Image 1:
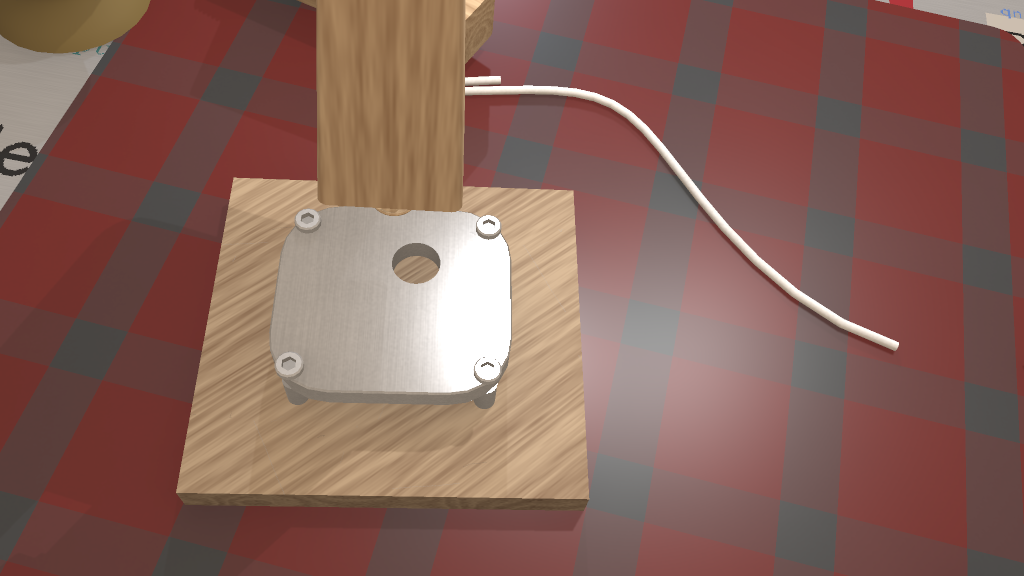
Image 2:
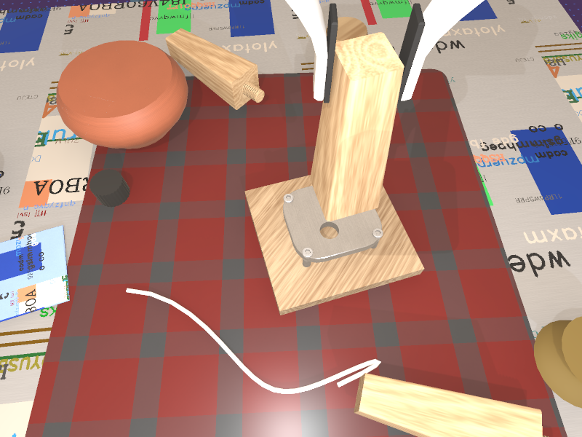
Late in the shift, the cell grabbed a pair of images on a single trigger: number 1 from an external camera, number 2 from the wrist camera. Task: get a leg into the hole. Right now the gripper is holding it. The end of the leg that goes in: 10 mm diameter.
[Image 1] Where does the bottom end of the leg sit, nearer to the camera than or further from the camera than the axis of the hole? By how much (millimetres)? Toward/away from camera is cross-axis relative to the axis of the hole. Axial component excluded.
1 mm further

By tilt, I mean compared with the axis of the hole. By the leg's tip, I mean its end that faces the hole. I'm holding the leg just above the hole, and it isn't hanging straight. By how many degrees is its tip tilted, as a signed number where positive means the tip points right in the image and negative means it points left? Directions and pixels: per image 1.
-2.2°

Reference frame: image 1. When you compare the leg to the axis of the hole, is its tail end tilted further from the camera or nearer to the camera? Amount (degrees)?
1.2° further

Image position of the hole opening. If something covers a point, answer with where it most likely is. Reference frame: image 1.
(416, 263)

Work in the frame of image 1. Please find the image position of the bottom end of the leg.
(394, 198)

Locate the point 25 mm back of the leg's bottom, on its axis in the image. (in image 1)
(394, 116)

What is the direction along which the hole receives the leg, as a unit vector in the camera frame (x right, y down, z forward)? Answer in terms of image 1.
[-0.07, 0.51, 0.86]

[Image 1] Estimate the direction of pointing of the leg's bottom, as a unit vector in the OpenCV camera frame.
[-0.11, 0.53, 0.84]

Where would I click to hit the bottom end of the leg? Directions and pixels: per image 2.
(341, 206)

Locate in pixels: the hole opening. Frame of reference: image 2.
(329, 230)

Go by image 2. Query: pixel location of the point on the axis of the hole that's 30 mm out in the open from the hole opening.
(334, 202)

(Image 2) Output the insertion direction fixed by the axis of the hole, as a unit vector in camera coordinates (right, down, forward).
[0.00, 0.48, 0.88]

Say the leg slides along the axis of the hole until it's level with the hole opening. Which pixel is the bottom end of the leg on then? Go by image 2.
(336, 228)

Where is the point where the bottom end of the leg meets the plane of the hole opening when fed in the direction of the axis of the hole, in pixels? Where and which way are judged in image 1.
(398, 261)

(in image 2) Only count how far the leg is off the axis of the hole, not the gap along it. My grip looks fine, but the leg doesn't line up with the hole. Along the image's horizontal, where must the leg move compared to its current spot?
To the left of it.

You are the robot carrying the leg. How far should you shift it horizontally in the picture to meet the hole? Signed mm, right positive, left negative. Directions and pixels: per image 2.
-4 mm
